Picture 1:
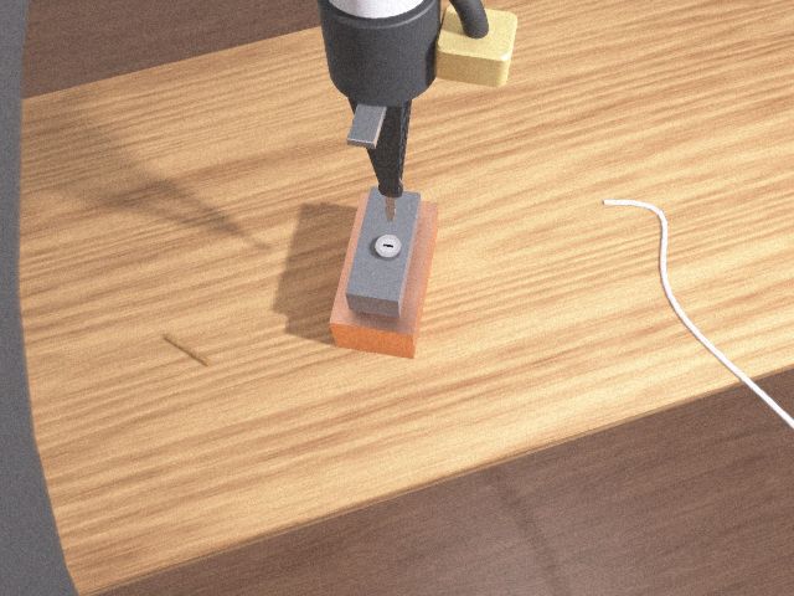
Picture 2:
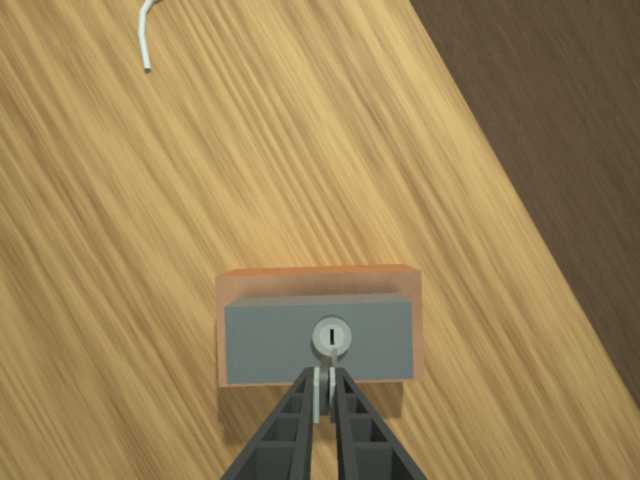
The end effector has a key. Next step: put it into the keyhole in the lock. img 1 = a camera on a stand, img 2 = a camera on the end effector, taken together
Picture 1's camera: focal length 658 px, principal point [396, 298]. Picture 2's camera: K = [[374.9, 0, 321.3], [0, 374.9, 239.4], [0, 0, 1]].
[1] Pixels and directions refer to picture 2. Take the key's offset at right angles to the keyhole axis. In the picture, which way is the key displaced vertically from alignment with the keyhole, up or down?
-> Up
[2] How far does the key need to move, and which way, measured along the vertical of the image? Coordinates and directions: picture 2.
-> 3 mm toward the bottom
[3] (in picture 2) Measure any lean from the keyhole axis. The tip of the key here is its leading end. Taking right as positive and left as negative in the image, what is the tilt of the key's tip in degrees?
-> 6.1°
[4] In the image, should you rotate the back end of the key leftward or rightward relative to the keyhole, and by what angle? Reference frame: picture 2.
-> Rightward, 6.1°
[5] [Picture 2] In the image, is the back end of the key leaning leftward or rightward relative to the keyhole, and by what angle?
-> Leftward, 6.1°
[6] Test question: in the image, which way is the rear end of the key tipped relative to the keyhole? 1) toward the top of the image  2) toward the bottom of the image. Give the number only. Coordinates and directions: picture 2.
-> 1
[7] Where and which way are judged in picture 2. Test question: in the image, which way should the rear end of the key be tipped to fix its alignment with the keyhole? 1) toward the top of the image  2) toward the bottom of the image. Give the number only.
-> 2
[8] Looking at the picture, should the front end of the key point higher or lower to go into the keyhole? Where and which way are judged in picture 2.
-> higher
